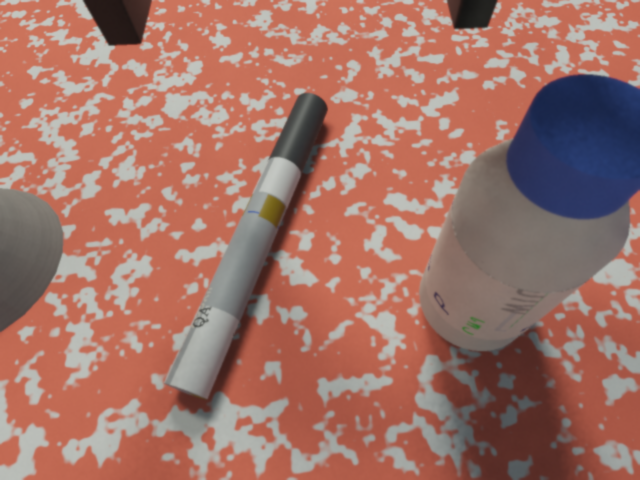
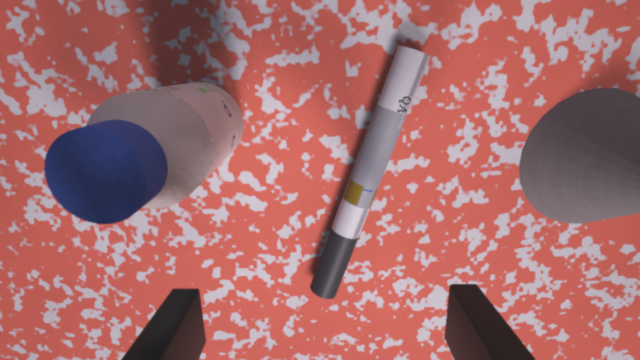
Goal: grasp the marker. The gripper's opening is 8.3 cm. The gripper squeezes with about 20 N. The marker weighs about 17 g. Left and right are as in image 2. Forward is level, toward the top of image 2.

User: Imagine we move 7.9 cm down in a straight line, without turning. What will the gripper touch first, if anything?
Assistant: Nothing
